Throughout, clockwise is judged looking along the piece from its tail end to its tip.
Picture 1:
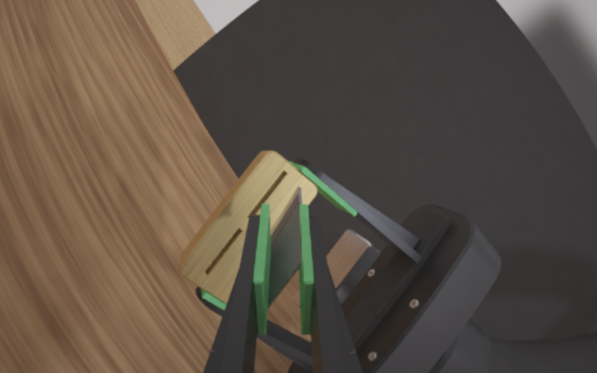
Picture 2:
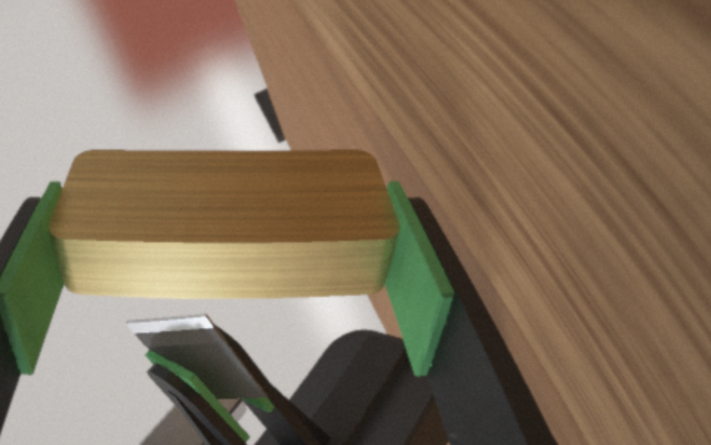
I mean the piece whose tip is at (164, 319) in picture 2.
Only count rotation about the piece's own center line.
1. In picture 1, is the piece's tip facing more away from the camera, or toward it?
Away
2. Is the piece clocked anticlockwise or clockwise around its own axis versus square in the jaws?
Clockwise
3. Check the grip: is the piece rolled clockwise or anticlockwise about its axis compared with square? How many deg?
Clockwise, 28 degrees
